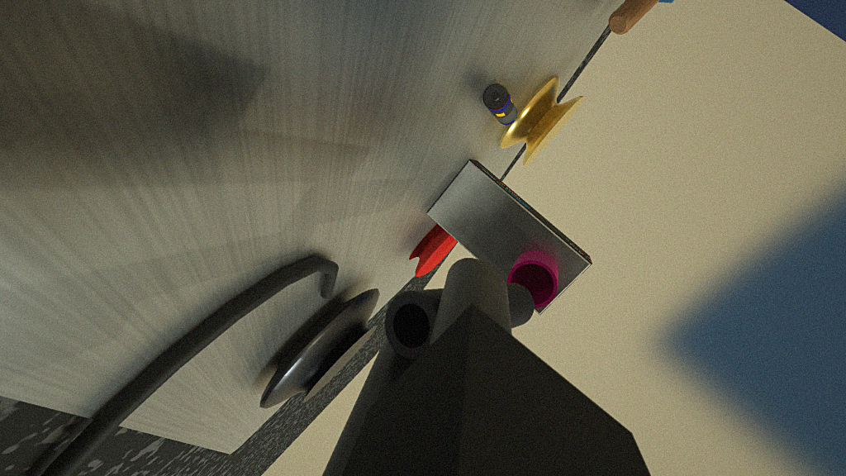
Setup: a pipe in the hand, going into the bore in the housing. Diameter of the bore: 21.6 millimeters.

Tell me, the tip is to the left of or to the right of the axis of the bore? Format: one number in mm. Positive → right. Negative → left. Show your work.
Tip at [513, 304], bore at [531, 284]
Gap along the axis ≈ 46.8 mm
Pushed straight in, it lands at [523, 277]
Its miss has a component of 8.2 px left
Scale that way ≈ 2.02 px/mm
Offset = 8.2 / 2.02 = 4.1 mm
Answer: -4.1

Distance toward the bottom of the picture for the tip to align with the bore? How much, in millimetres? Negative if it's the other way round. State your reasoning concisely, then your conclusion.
Tip at [513, 304], bore at [531, 284]
Gap along the axis ≈ 46.8 mm
Pushed straight in, it lands at [523, 277]
Its miss has a component of 6.7 px toward the top of the picture
Scale that way ≈ 1.92 px/mm
Offset = 6.7 / 1.92 = 3.5 mm
Answer: +3.5

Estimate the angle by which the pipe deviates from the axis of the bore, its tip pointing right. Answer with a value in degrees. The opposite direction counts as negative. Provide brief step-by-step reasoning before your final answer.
Tip at [513, 304]
50 mm back along its center line: [456, 316]
If it were straight, that would be at [493, 356]
The difference has a component of 40.0 px left
At about 3.4 px/mm, that's 40.0 / 3.4 = 11.8 mm
Its back end leans asin(11.8 / 50) = 14° that way, so its tip points right
Answer: +14

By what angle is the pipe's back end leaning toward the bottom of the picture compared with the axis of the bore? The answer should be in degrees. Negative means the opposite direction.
-11
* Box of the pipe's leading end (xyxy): [493, 283, 534, 326]
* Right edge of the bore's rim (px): [553, 286]
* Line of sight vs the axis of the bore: 15 degrees
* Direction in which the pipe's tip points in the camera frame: [0.52, 0.08, 0.85]
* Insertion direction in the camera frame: [0.31, -0.13, 0.94]
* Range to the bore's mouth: 21.6 cm
